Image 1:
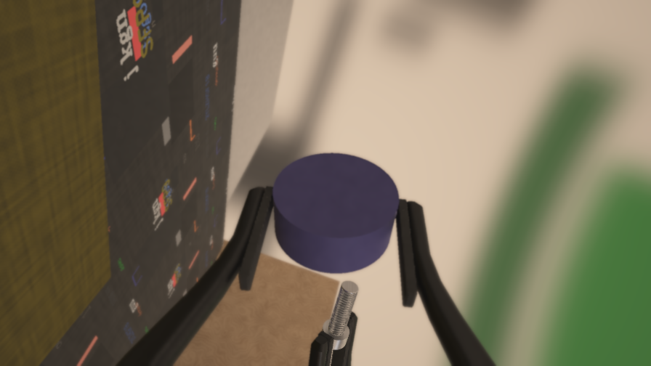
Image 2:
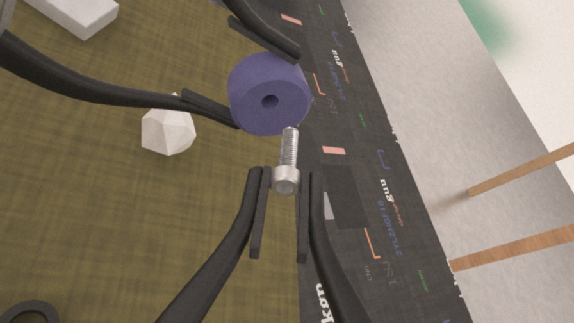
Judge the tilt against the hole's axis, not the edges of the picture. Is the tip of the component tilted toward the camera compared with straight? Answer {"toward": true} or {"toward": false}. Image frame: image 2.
{"toward": false}

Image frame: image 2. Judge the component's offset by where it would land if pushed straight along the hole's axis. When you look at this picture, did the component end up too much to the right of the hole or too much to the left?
right

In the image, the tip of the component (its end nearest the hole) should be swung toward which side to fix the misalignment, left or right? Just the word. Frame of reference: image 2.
left

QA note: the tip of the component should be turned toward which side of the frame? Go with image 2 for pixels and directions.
Left

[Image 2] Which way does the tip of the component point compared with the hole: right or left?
Right

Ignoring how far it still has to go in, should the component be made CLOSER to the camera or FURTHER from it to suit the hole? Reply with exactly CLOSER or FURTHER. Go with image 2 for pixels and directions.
FURTHER

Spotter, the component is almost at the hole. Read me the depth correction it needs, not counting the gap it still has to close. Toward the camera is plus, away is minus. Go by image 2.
-2.6 mm

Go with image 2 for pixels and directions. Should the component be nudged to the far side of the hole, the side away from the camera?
Yes
